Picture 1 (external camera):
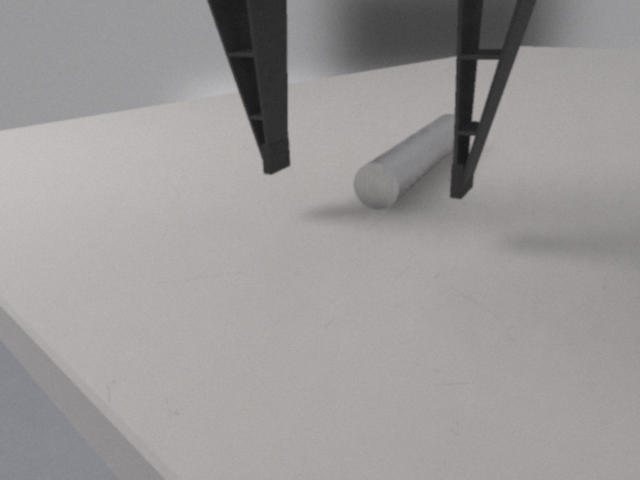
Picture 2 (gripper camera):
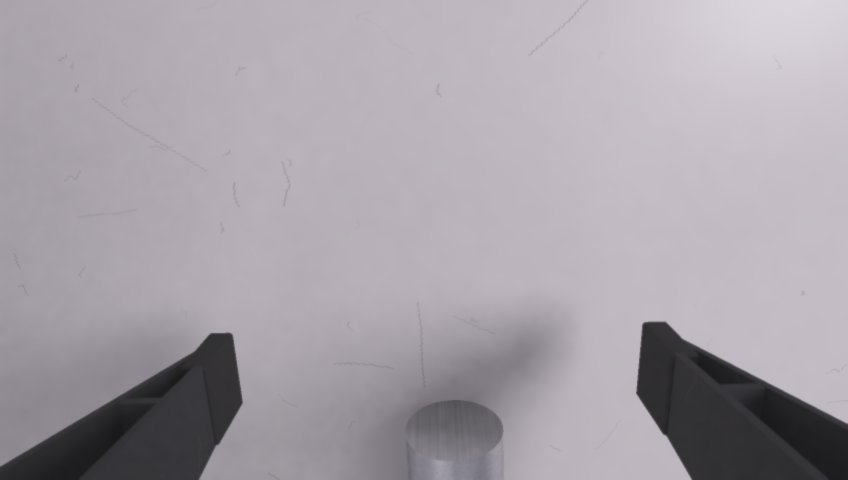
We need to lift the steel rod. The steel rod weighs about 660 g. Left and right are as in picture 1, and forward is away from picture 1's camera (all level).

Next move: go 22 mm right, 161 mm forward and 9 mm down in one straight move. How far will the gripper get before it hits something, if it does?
About 116 mm
